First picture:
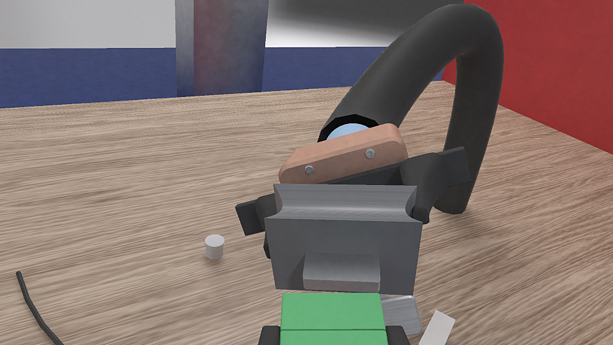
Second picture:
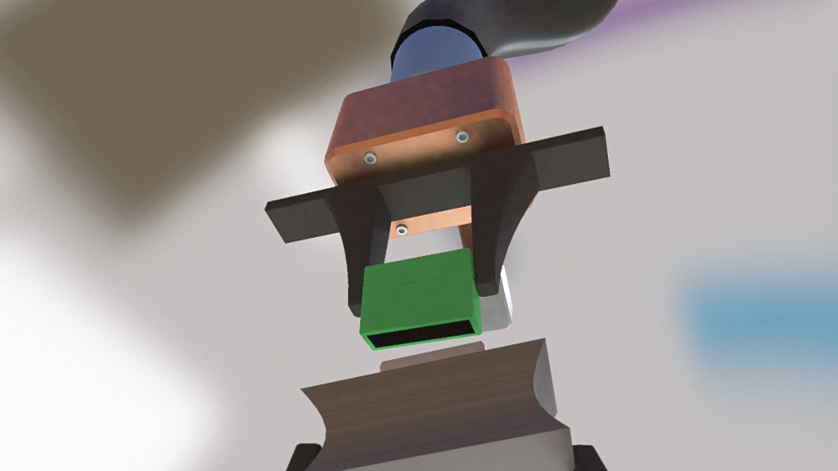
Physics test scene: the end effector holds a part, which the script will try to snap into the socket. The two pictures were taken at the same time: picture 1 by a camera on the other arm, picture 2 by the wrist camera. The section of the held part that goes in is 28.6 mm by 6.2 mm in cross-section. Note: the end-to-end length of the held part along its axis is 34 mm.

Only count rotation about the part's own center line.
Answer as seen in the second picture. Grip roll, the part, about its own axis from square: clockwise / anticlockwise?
Anticlockwise

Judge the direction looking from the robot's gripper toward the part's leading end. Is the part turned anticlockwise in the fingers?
Yes

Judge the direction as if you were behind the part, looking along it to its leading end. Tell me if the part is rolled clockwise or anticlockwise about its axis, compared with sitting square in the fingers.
Anticlockwise

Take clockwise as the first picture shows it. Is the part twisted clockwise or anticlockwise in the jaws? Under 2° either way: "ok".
Clockwise
